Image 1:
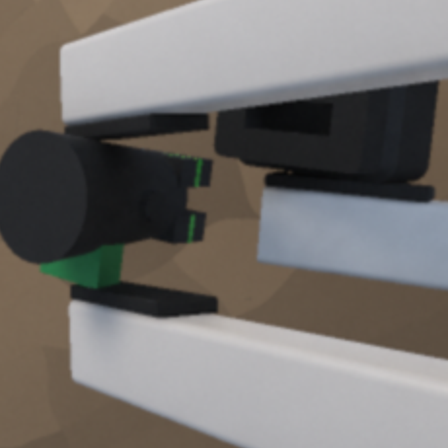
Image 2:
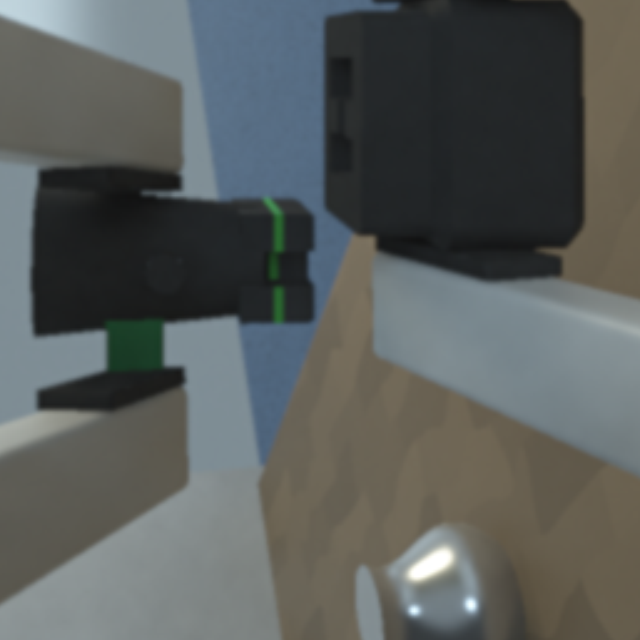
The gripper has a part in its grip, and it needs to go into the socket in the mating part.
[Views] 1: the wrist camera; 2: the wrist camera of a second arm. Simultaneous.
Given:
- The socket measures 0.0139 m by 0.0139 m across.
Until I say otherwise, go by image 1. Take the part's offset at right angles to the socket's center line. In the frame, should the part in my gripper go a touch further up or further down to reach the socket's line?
up

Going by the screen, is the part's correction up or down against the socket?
The correction is up on the screen.

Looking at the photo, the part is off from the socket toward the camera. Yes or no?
No

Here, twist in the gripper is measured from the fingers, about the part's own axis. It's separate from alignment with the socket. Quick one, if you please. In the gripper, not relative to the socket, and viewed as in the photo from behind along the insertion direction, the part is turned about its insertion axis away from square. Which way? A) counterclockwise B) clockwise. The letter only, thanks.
B

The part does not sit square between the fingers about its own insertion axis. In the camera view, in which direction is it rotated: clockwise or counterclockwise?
Clockwise
